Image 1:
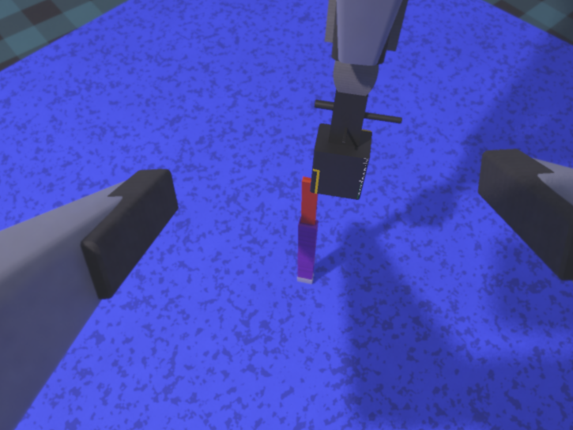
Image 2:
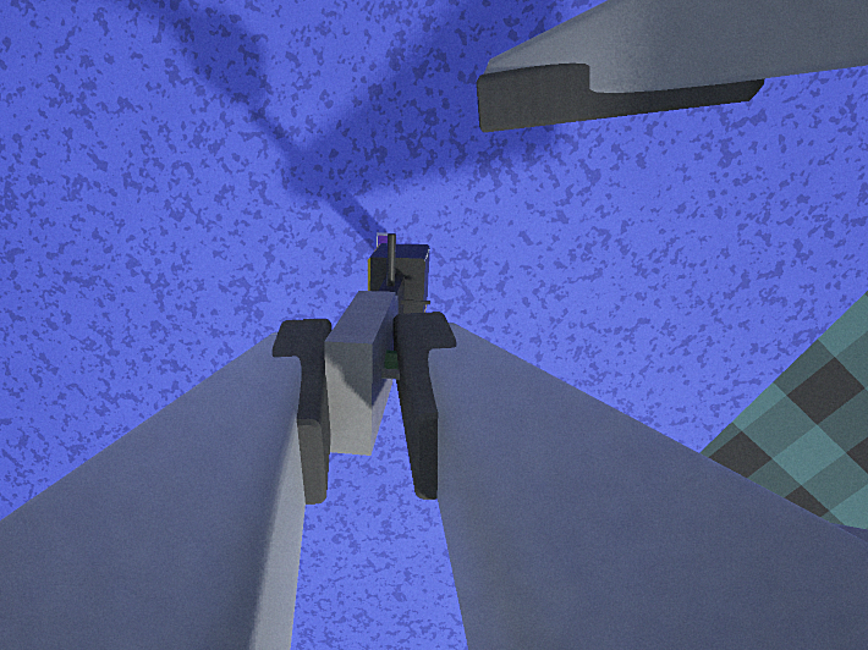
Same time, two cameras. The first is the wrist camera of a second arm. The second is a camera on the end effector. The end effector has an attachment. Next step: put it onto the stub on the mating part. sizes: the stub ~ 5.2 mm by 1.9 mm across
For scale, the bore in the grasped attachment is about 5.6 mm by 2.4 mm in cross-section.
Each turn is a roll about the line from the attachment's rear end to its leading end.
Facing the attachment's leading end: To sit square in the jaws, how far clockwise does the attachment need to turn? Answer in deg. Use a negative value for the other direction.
3
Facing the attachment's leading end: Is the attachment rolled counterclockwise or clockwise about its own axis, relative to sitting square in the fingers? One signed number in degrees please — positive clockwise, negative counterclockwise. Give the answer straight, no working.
-3
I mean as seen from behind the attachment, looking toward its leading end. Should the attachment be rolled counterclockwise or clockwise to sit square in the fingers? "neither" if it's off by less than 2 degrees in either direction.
Counterclockwise
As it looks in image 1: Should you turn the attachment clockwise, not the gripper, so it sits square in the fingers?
No
